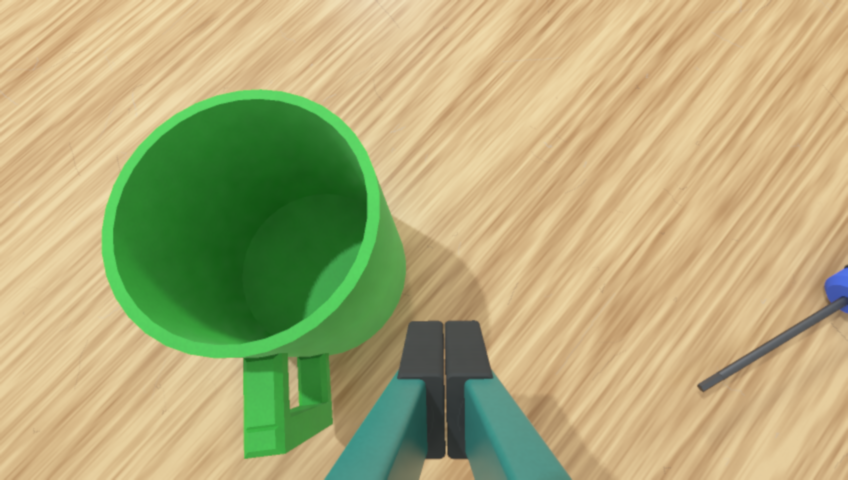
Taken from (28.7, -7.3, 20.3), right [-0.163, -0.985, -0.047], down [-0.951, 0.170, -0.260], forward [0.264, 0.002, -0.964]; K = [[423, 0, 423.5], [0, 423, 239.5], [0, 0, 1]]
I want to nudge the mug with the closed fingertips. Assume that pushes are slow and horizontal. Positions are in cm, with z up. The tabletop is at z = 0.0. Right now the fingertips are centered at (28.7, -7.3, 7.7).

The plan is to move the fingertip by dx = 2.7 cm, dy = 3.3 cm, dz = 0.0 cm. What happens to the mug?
It slides along with almost no turn.

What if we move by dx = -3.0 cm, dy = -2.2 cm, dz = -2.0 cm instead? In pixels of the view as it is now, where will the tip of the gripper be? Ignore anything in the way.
(528, 437)

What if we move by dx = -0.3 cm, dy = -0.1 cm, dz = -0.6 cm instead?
(448, 362)

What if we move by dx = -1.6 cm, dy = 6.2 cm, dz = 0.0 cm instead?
(234, 447)

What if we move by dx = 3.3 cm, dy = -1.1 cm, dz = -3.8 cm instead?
(457, 262)
